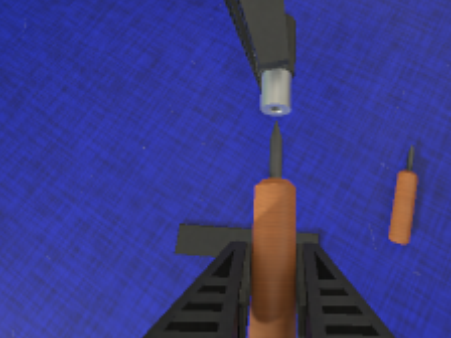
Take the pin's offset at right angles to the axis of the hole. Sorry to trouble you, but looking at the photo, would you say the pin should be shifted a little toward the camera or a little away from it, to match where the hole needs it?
away
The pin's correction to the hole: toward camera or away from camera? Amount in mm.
Away from camera, 15.8 mm.
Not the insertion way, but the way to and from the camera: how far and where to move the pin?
15.8 mm farther from the camera
